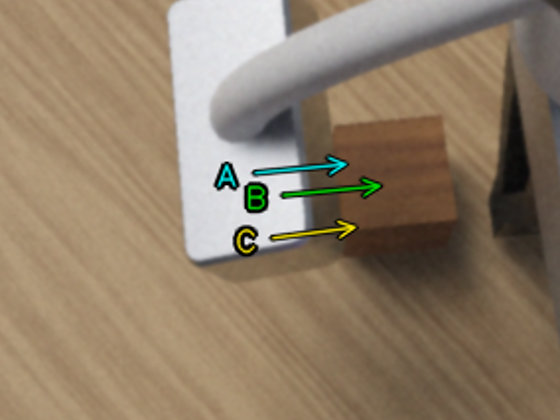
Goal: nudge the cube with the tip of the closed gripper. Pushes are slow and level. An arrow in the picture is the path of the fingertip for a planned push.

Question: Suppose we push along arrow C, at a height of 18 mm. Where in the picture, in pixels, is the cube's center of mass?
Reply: [391, 187]

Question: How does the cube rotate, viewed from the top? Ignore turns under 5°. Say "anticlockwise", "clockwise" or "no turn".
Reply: anticlockwise
